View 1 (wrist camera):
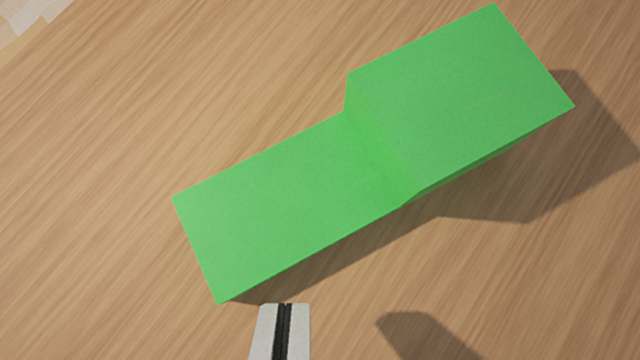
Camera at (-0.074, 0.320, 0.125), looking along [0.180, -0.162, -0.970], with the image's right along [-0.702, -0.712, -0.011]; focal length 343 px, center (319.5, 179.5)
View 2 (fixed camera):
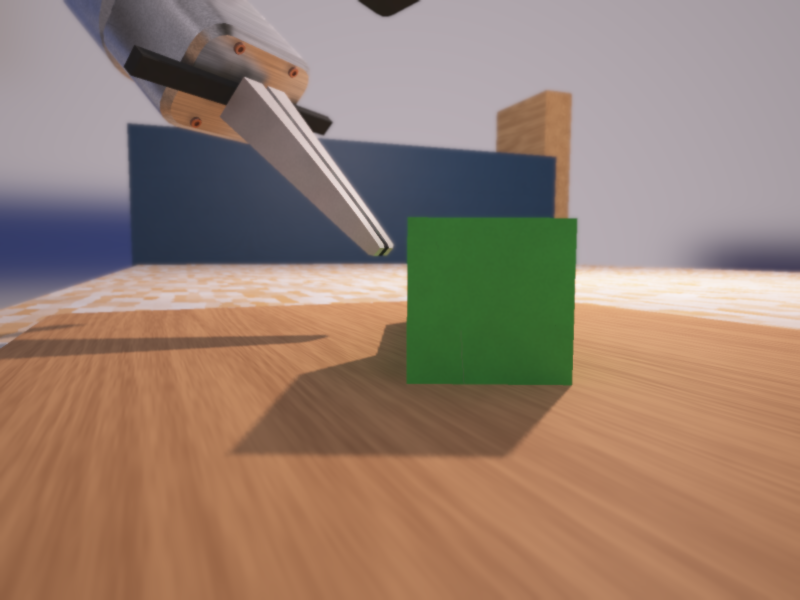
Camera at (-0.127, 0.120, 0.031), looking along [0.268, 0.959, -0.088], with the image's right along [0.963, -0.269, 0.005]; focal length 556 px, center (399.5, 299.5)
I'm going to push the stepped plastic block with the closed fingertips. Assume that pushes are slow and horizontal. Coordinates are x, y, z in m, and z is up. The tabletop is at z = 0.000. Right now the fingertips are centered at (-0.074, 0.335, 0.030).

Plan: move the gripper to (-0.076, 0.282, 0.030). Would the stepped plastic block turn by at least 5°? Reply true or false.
true

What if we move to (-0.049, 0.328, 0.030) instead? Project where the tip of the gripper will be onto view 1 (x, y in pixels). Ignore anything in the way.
(240, 221)

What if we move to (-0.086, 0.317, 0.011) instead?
(357, 286)
